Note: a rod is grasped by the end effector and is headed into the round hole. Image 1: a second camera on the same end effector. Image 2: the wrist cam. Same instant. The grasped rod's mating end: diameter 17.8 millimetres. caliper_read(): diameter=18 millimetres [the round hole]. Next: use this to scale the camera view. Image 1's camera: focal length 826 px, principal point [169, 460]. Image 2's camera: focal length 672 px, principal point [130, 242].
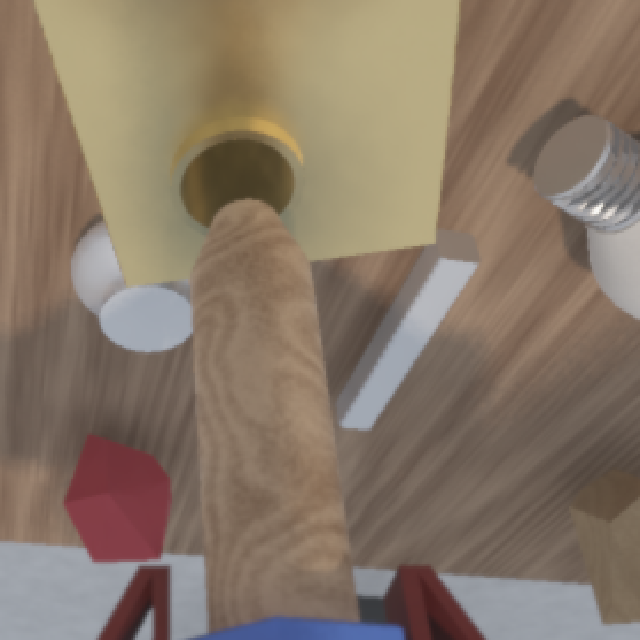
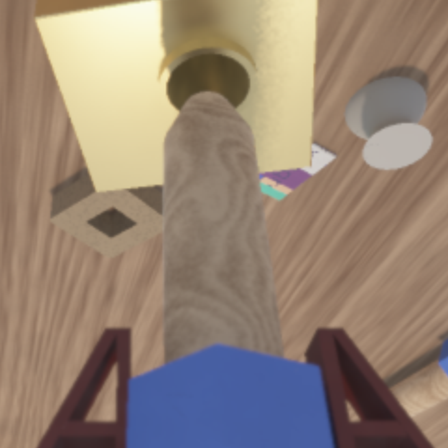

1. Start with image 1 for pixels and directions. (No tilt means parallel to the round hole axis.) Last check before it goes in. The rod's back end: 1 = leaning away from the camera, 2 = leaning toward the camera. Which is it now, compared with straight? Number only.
1

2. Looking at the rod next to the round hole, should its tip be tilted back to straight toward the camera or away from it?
Its tip should be tilted back away from the camera.
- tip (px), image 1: [244, 223]
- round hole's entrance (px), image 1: [237, 188]
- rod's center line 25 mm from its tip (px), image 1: [257, 360]
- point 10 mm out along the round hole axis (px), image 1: [240, 233]
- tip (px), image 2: [206, 111]
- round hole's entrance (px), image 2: [207, 87]
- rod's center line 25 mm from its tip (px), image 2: [212, 196]
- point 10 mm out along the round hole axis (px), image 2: [210, 120]
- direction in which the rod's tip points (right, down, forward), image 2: [0.03, -0.75, 0.66]
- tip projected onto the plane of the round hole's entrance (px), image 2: [204, 86]
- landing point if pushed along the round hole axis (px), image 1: [242, 190]
